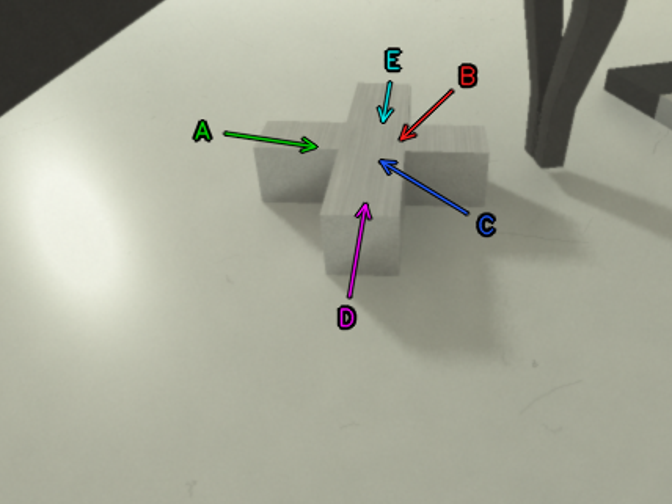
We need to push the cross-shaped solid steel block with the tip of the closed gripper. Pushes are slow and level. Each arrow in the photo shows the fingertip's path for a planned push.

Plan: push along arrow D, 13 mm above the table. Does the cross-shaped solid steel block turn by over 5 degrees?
No
